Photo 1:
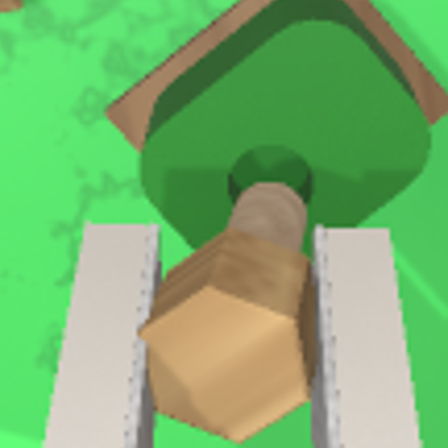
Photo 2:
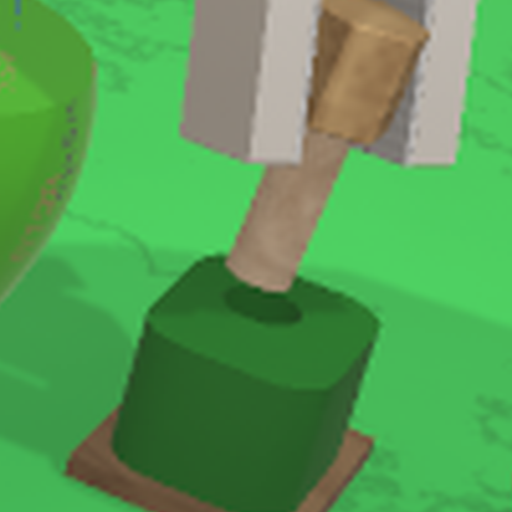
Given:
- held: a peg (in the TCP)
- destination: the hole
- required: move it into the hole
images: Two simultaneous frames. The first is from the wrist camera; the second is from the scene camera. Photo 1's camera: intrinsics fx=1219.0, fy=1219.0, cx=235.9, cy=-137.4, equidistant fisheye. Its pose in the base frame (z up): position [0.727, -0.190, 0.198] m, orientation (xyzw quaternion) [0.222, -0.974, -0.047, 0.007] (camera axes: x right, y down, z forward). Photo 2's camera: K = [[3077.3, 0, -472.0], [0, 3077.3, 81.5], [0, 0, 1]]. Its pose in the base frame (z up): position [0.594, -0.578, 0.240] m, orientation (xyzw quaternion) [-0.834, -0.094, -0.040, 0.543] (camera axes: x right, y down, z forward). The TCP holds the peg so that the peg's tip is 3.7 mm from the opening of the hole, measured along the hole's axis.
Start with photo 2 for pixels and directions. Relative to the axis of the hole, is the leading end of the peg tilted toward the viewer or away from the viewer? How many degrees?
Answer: Toward, 5 degrees
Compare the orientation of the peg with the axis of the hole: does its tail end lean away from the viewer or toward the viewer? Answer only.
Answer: Away
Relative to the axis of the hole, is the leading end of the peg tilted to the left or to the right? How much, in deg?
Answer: Left, 6 degrees
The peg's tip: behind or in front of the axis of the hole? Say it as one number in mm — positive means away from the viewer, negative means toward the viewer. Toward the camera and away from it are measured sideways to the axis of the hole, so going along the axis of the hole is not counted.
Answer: 2.7
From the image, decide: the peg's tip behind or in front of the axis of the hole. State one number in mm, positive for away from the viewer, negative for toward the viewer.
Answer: 2.7
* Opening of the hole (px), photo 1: (270, 185)
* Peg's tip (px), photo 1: (270, 215)
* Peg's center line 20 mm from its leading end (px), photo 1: (253, 272)
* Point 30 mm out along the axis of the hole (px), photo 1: (275, 269)
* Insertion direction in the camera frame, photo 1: [0.01, -0.09, 1.00]
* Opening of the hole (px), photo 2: (262, 305)
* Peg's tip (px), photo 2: (257, 274)
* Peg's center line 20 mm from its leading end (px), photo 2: (305, 163)
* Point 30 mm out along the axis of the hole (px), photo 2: (314, 136)
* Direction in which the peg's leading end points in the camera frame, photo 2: [-0.29, 0.89, 0.36]
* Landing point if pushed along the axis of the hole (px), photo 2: (251, 295)
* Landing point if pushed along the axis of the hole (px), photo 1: (270, 206)
